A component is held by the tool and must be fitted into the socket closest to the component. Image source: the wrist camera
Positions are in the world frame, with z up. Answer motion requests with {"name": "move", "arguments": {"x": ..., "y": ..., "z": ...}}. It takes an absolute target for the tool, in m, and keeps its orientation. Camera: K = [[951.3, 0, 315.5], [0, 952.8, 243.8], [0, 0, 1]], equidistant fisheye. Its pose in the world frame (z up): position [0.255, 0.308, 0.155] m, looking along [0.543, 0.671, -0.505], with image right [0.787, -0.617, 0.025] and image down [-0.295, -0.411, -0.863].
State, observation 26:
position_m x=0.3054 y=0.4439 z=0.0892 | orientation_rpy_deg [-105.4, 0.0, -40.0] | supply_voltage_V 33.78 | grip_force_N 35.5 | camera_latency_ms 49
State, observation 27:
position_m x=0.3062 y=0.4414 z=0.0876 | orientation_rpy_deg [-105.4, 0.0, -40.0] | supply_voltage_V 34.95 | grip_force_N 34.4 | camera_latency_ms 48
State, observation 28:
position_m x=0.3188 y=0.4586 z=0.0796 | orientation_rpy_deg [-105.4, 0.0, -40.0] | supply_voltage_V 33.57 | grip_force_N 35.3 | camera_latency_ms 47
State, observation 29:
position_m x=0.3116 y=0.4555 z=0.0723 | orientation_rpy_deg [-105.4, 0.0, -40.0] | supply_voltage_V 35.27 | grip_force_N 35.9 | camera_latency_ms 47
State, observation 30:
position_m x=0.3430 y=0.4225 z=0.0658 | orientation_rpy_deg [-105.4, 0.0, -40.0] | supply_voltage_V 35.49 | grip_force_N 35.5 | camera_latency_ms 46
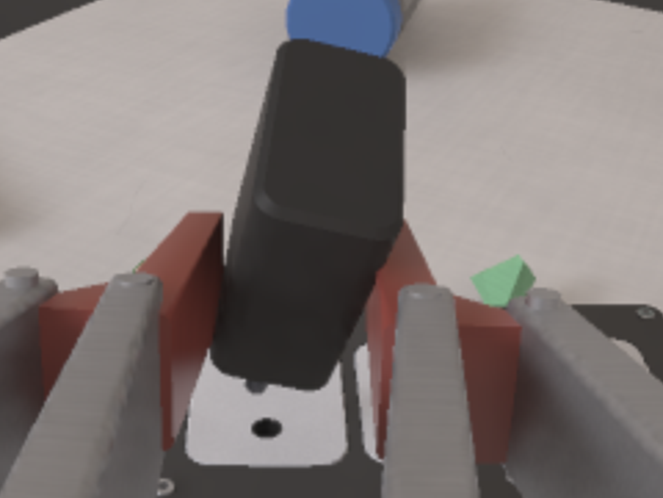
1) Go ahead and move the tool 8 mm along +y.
{"name": "move", "arguments": {"x": 0.3430, "y": 0.4305, "z": 0.0658}}

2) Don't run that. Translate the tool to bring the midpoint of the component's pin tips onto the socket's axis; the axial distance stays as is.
{"name": "move", "arguments": {"x": 0.3456, "y": 0.4241, "z": 0.0658}}

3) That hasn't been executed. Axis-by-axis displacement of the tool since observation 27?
x=0.0368 y=-0.0189 z=-0.0218
